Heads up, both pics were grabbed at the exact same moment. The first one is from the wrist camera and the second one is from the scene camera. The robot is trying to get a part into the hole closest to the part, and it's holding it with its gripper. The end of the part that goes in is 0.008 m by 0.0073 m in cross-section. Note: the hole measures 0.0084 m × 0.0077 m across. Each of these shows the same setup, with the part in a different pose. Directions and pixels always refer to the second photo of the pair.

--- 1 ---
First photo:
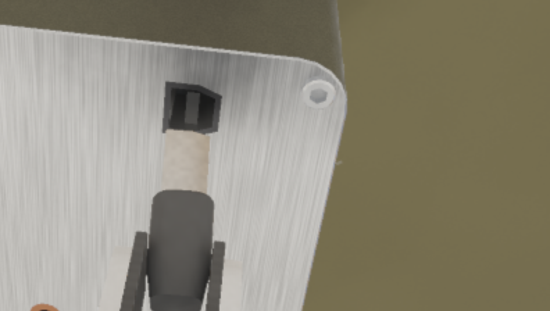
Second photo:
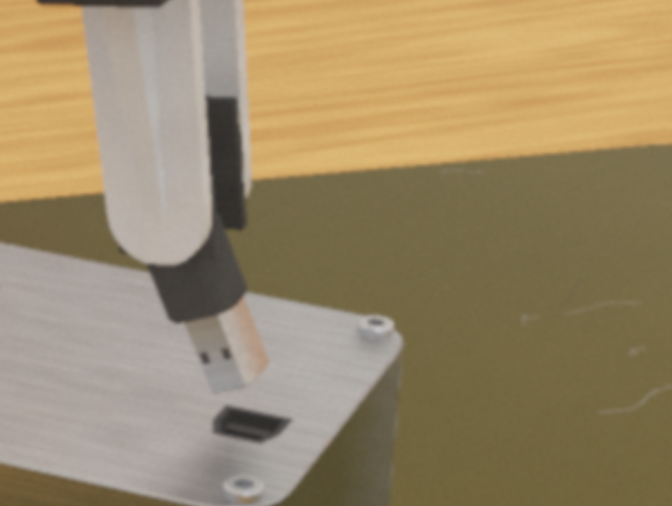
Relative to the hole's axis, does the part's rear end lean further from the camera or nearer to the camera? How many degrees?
Further, 4 degrees
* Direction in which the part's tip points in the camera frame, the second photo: [0.35, 0.89, 0.30]
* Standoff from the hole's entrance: 7.0 mm

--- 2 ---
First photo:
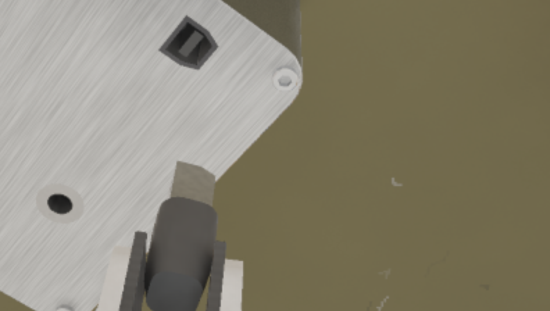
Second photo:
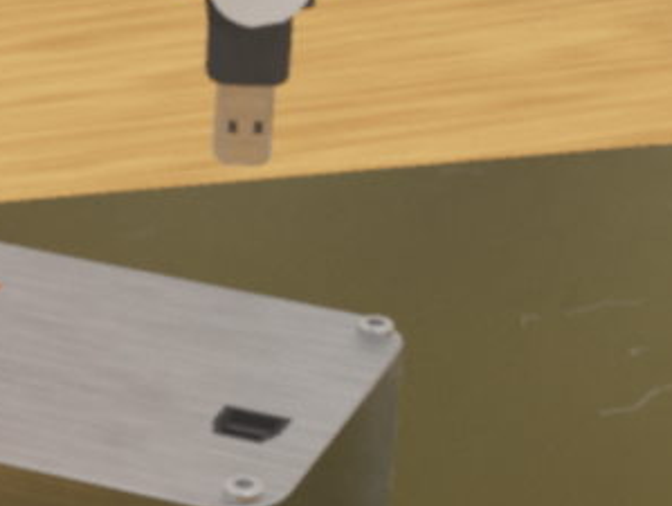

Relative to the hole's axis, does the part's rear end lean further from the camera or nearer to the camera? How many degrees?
0 degrees
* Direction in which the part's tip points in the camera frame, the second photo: [-0.05, 0.91, 0.41]
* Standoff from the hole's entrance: 44.1 mm

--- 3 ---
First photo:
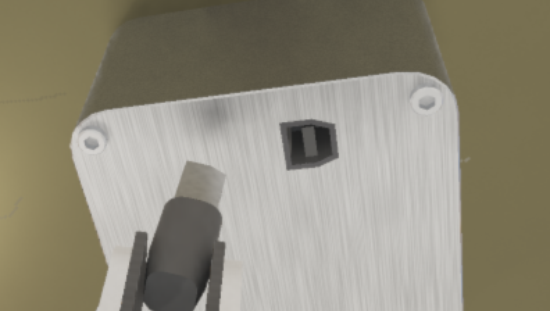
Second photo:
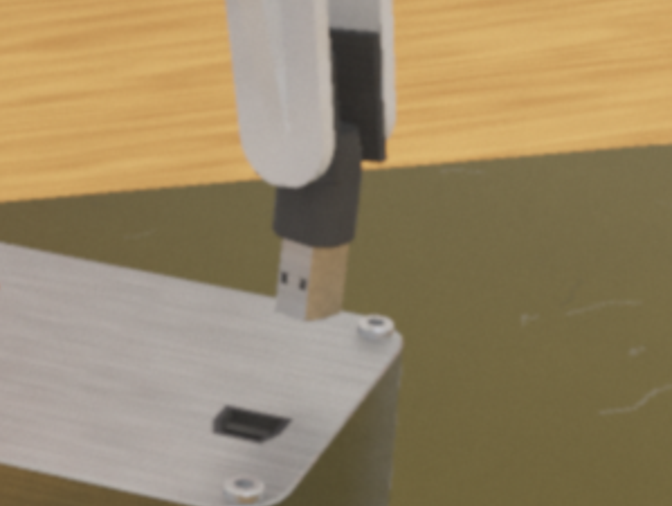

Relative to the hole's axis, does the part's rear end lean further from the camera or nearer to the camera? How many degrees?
Further, 5 degrees
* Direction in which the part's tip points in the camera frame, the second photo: [-0.09, 0.94, 0.33]
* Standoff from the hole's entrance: 10.9 mm
